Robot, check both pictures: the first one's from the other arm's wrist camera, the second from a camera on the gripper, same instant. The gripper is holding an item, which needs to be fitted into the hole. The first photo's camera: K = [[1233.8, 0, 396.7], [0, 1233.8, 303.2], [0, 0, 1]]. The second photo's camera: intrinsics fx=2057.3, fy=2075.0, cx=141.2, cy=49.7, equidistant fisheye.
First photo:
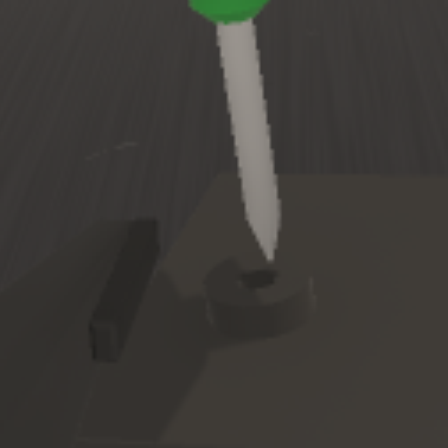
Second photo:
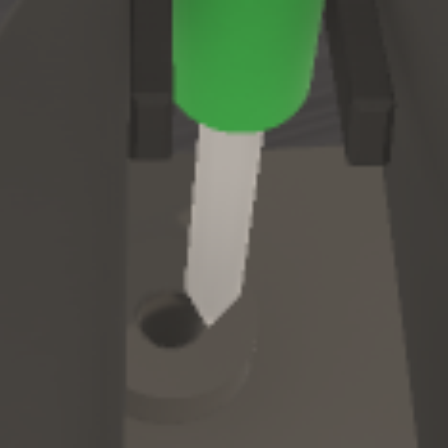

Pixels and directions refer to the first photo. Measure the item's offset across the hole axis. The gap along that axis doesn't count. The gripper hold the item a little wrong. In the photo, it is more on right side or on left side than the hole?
Right side
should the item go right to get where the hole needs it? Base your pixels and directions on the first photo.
no
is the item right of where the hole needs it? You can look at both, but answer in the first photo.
yes
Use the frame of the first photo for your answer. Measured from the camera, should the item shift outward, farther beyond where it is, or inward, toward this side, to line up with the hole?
Inward
